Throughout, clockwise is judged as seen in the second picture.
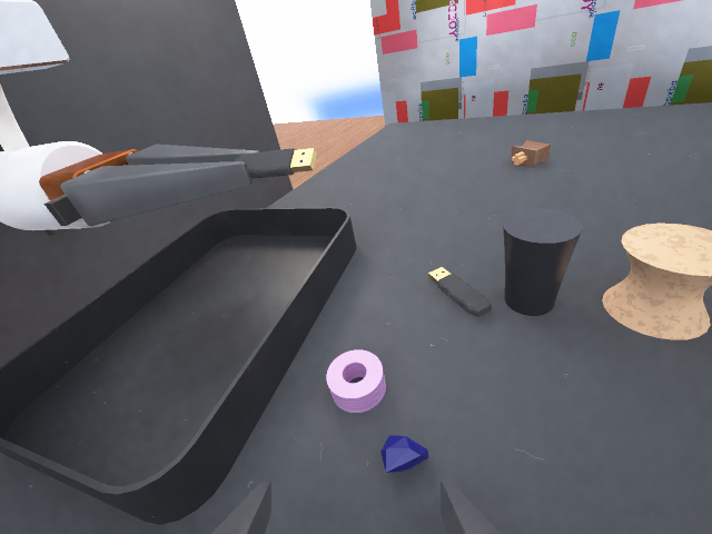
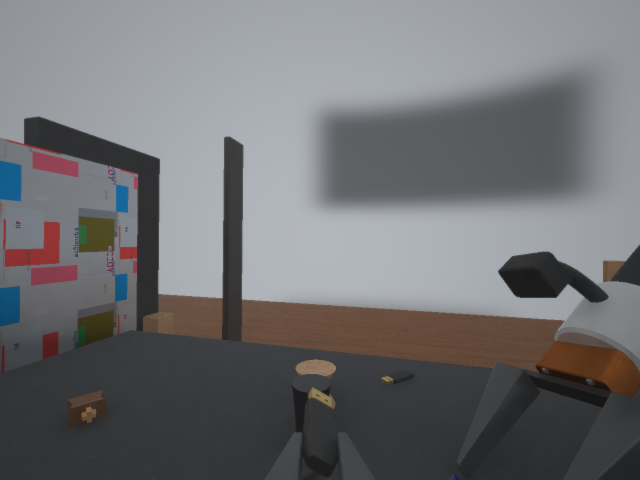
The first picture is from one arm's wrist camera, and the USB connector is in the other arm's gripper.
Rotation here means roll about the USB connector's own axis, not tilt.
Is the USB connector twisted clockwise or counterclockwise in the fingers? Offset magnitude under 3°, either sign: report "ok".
clockwise
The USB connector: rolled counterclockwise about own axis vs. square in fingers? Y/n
no
